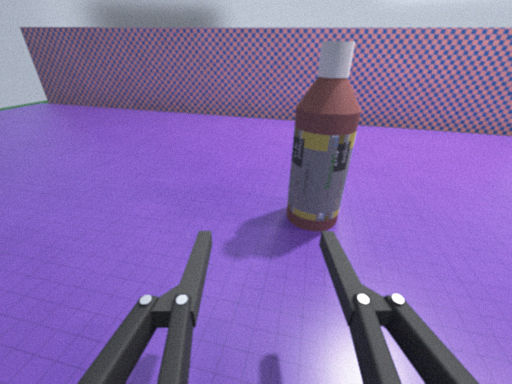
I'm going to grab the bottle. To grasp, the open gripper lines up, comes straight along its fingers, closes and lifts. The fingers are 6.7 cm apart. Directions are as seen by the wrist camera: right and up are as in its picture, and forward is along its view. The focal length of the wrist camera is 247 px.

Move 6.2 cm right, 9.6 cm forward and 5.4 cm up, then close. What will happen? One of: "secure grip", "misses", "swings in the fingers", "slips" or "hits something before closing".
slips

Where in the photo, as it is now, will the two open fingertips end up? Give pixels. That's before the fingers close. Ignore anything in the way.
[291, 166] and [357, 167]

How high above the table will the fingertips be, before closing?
7.6 cm

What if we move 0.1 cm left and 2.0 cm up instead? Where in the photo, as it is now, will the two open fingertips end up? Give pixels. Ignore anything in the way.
[210, 205] and [319, 206]

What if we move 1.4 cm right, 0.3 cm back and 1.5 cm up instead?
[235, 213] and [345, 214]

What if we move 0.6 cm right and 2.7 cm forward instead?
[226, 231] and [318, 231]

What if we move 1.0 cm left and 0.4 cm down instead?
[196, 244] and [304, 245]
